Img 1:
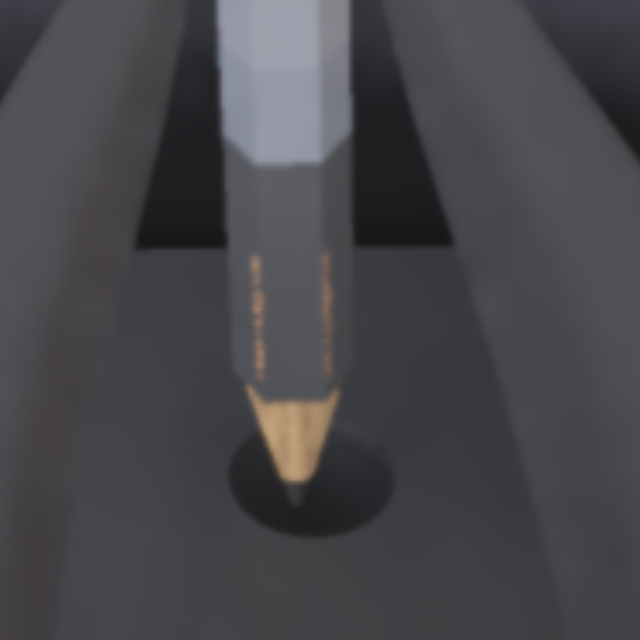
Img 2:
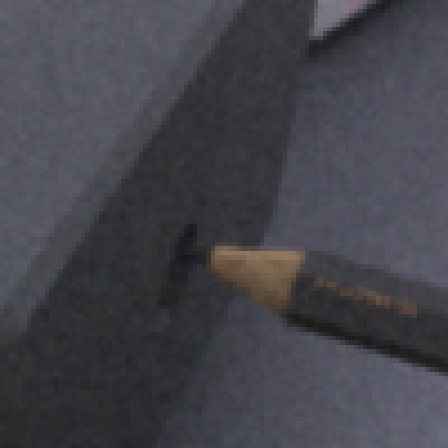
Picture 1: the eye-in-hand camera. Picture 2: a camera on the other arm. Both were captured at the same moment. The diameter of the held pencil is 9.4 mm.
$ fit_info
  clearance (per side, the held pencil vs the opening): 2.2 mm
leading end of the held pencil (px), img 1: (297, 501)
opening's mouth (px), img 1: (311, 475)
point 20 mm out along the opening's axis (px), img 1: (312, 276)
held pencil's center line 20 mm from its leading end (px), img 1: (291, 298)
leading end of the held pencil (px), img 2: (184, 251)
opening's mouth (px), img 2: (176, 277)
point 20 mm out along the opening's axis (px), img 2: (342, 330)
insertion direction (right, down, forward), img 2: [-0.87, -0.30, 0.38]
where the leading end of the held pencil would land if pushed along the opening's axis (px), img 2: (182, 251)
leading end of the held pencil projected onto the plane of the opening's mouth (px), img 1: (297, 502)
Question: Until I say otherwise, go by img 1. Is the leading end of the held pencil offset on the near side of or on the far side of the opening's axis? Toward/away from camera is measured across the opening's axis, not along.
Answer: near side
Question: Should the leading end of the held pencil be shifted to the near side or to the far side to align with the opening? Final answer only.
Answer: far side
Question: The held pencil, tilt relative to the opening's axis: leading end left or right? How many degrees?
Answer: 1.2 degrees right
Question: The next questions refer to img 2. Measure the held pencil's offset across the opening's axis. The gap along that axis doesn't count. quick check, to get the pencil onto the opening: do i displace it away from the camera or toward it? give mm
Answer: away from the camera, 1 mm
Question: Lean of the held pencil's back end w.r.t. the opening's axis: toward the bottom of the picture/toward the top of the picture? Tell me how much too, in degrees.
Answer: 0.3 degrees up
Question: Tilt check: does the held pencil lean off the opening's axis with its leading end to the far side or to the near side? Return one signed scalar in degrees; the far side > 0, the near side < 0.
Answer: -1.3
